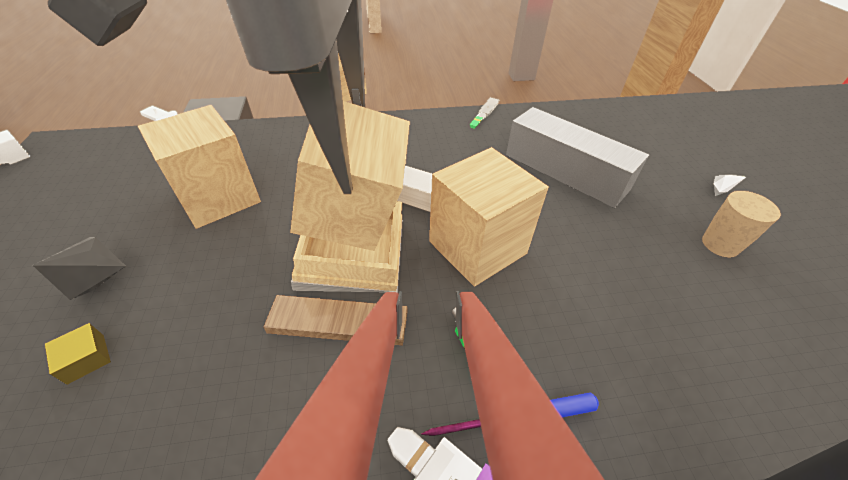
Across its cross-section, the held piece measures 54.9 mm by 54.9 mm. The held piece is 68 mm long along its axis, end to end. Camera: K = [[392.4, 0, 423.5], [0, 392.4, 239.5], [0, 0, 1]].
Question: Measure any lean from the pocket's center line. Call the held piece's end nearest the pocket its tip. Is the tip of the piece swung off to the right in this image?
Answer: No.
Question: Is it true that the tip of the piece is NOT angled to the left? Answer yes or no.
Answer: no
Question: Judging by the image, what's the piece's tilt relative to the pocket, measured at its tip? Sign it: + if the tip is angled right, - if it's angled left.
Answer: -9.1°
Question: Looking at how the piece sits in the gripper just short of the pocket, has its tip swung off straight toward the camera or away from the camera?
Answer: Its tip has swung 10.0° away from the camera.
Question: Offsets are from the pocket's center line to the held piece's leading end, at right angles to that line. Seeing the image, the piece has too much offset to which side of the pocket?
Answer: The left
